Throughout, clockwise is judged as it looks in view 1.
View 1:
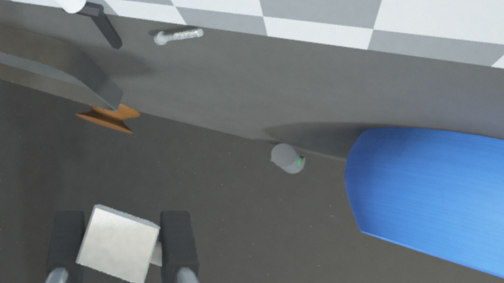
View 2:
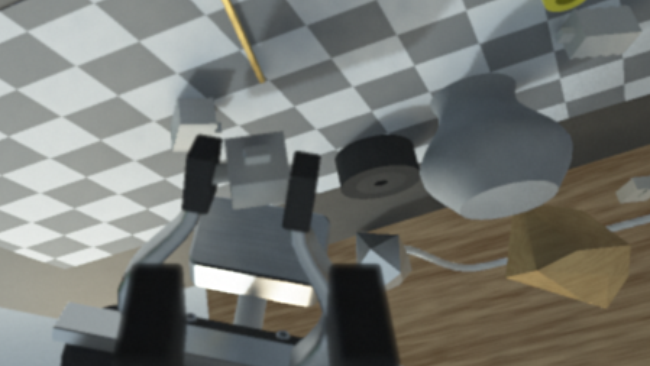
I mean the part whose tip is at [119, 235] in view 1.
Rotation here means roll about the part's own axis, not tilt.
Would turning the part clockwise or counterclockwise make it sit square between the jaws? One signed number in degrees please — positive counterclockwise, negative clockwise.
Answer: 18
